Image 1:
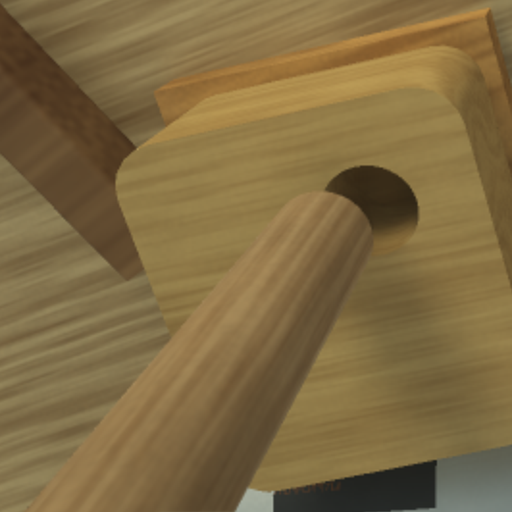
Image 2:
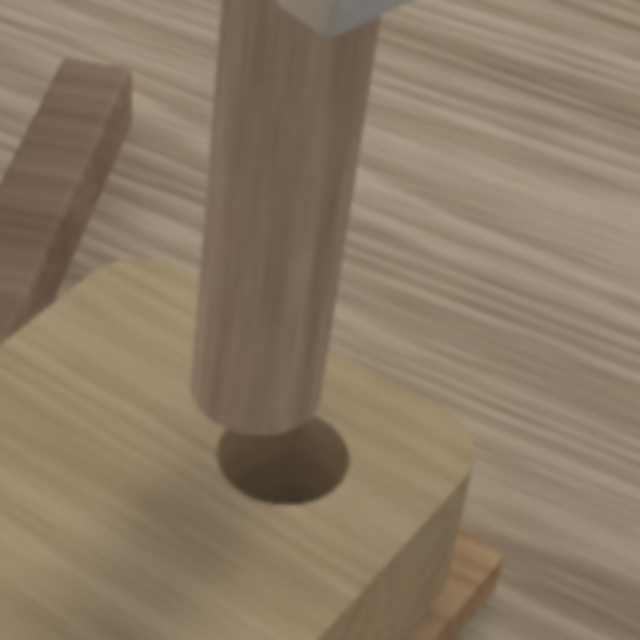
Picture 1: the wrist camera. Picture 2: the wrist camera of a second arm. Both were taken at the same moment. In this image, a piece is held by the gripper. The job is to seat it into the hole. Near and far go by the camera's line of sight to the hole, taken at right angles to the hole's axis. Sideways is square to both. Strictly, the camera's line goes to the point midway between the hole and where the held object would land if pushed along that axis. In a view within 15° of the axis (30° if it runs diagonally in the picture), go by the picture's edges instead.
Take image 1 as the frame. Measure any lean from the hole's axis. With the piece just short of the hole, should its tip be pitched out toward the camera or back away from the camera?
Out toward the camera
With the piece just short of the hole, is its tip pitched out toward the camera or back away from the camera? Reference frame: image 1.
Back away from the camera
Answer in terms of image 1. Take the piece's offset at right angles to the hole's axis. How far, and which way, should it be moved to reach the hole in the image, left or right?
2.9 mm right
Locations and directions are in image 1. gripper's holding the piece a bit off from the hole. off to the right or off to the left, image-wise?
to the left
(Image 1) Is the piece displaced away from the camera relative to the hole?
Yes
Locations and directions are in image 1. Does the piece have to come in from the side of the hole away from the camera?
Yes
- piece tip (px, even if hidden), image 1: (325, 235)
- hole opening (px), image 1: (369, 211)
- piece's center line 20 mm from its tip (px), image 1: (248, 348)
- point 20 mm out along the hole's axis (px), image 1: (310, 317)
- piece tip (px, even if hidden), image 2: (254, 395)
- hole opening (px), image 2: (282, 455)
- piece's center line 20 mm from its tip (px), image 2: (276, 209)
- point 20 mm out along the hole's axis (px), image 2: (300, 281)
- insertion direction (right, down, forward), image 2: [-0.01, 0.68, 0.73]
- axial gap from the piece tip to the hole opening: 4.7 mm
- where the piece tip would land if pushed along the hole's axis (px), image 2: (251, 433)
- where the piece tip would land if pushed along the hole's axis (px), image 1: (338, 214)
